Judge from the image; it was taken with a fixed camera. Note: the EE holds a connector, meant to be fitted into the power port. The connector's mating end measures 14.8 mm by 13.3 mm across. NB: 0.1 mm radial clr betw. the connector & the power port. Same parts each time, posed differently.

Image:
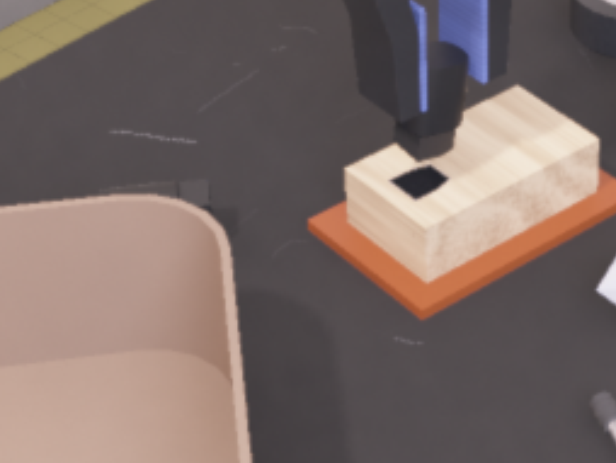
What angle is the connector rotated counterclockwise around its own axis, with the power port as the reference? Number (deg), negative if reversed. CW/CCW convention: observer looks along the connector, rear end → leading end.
-4.8
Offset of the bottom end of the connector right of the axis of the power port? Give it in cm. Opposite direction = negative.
0.2
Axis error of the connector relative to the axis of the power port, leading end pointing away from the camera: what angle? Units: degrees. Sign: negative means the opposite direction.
-5.1
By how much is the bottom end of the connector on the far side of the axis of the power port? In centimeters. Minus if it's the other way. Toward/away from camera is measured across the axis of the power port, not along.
0.2

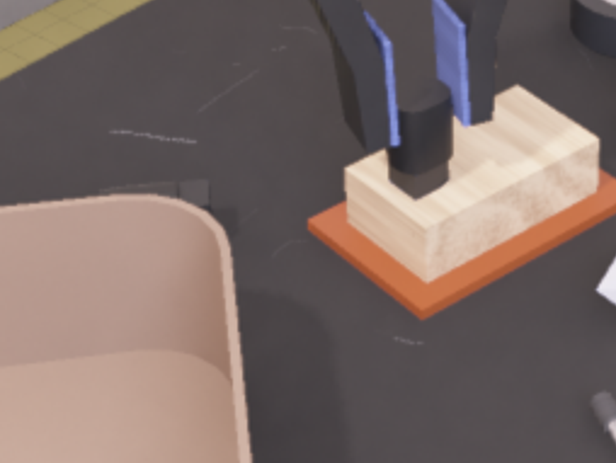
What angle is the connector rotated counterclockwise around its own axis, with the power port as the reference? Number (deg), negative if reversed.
0.0
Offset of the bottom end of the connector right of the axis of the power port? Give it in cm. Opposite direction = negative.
0.0
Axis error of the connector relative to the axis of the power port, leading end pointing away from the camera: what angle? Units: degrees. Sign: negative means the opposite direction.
0.0
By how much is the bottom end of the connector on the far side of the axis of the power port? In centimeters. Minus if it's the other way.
0.0

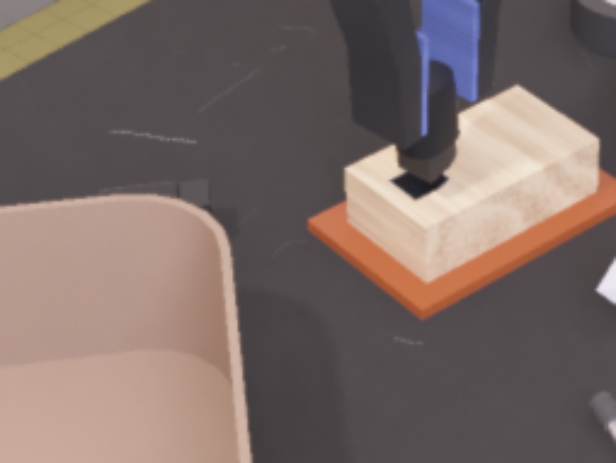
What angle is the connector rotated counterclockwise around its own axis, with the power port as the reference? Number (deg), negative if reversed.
10.4
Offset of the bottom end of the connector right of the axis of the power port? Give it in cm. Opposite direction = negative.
0.3
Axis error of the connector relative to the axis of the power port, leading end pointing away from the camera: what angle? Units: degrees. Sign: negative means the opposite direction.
2.7

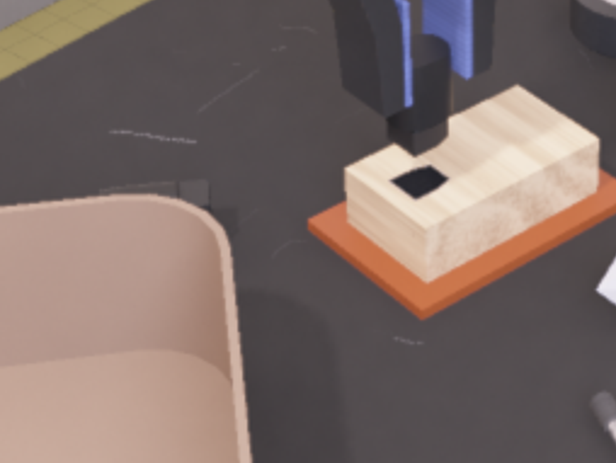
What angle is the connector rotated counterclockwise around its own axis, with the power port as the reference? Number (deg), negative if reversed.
0.0
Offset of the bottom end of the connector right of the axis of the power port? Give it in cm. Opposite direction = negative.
0.0
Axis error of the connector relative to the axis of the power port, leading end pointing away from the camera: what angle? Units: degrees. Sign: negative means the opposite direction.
0.0
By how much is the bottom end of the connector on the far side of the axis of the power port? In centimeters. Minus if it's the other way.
0.0

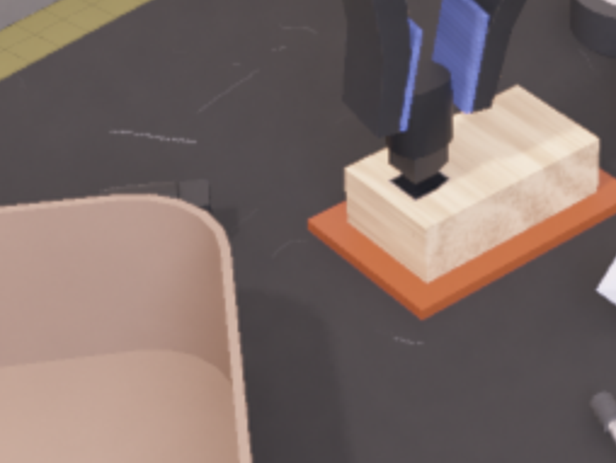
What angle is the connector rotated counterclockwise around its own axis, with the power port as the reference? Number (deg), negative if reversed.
0.0
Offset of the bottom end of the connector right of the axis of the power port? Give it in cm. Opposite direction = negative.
0.0
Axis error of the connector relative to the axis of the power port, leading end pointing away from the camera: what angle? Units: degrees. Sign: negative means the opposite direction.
0.0
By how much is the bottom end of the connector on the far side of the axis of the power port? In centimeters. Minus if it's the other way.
0.0

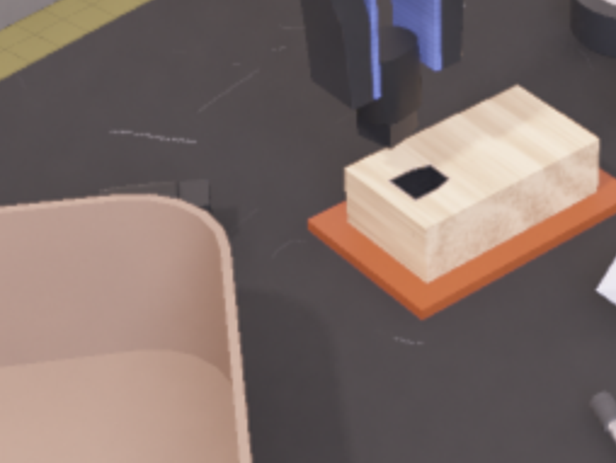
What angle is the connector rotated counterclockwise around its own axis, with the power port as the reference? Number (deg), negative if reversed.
11.8
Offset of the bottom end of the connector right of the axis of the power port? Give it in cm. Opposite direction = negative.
-0.9
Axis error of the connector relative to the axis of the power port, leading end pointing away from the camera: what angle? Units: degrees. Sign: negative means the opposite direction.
0.8
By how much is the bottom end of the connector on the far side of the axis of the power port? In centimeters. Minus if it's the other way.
0.4

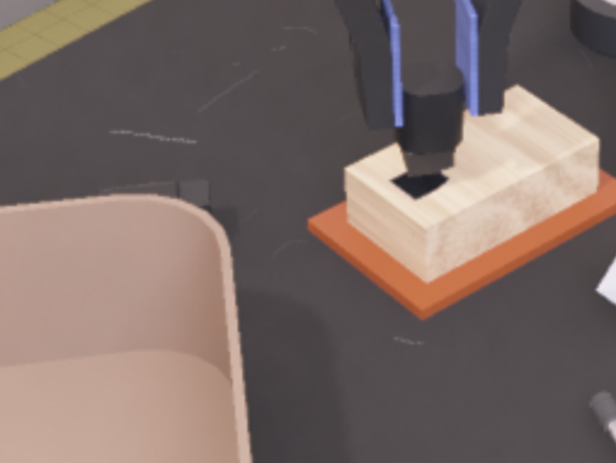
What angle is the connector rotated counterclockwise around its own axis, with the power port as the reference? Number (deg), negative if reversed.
-27.1
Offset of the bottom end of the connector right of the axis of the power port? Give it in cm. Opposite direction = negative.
0.2
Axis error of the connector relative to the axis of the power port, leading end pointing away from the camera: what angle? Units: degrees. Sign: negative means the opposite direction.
4.9
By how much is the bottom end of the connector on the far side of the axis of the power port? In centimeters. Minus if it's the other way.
0.0

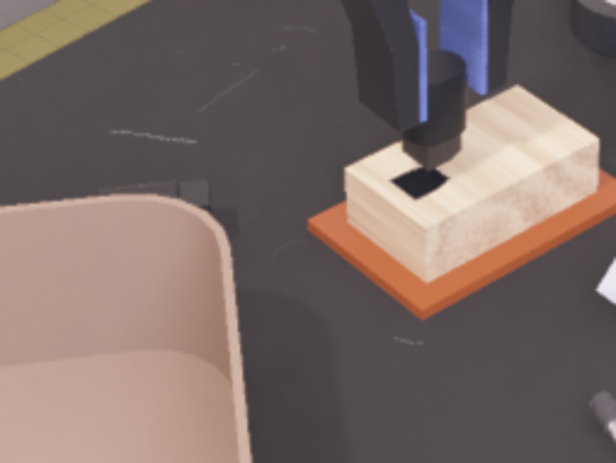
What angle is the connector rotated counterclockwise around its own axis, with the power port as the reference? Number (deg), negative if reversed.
0.3
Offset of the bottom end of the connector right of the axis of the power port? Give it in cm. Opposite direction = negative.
0.4
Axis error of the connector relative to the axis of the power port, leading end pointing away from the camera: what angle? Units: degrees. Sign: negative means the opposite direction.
0.8
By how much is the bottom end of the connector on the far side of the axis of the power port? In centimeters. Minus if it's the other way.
0.6
